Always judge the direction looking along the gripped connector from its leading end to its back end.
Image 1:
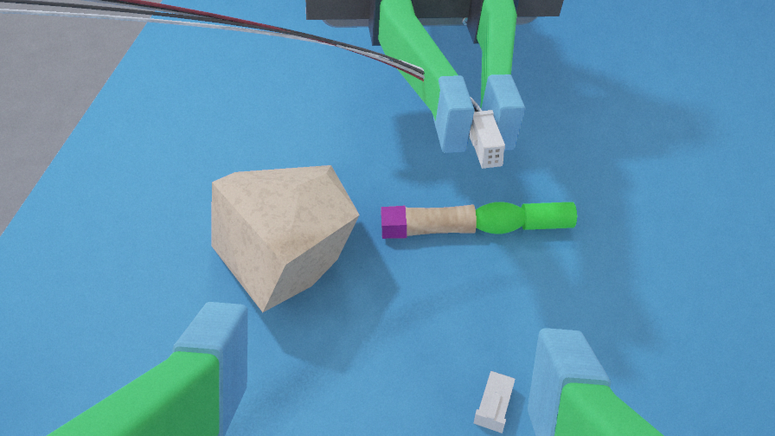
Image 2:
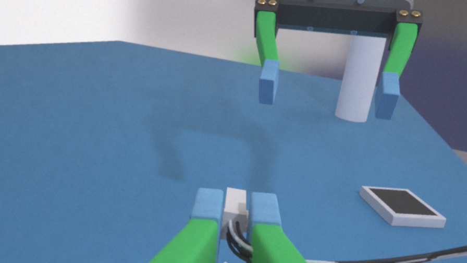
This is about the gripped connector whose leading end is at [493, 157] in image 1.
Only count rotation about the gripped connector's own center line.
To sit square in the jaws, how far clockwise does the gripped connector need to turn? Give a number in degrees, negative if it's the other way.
5.6
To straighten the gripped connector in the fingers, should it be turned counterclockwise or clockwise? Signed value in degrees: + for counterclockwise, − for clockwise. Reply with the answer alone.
-5.6
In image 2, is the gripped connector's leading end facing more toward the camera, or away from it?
Away
